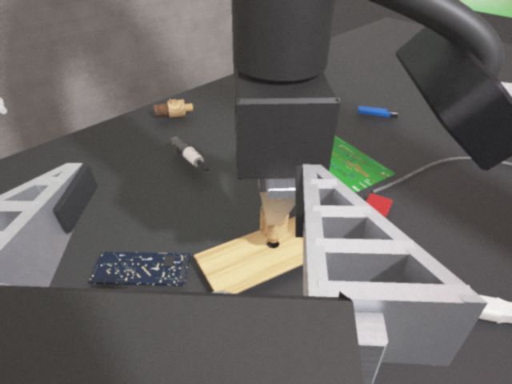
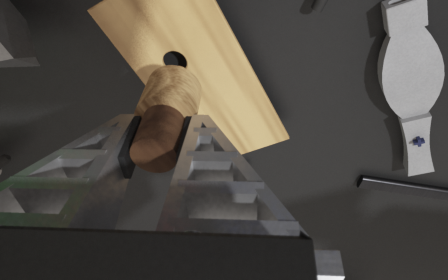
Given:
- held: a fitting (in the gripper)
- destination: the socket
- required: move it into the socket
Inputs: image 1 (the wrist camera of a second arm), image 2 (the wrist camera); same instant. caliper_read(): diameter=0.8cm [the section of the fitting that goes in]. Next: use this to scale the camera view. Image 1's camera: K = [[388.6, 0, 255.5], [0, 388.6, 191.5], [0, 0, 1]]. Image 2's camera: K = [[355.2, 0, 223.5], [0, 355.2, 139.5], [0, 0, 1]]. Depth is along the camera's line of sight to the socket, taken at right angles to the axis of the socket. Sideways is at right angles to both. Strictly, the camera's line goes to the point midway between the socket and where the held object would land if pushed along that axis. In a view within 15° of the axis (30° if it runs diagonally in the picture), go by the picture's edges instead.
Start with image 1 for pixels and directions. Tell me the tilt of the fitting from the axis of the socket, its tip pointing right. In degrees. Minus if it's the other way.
0
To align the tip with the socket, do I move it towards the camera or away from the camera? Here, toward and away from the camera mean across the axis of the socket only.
Away
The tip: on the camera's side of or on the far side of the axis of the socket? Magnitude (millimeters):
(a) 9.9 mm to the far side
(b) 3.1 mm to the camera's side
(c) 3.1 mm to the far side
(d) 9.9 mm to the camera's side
b
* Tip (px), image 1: (273, 238)
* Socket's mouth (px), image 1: (272, 243)
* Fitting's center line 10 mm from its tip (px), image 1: (273, 228)
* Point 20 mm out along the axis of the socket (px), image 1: (274, 222)
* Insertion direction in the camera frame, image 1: [-0.02, 0.79, 0.62]
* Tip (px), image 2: (179, 75)
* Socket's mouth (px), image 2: (174, 62)
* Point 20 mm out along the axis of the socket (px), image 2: (163, 93)
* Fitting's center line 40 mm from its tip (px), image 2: (154, 154)
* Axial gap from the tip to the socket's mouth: 7.6 mm
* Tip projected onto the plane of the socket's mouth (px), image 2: (182, 64)
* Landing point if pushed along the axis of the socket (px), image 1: (272, 246)
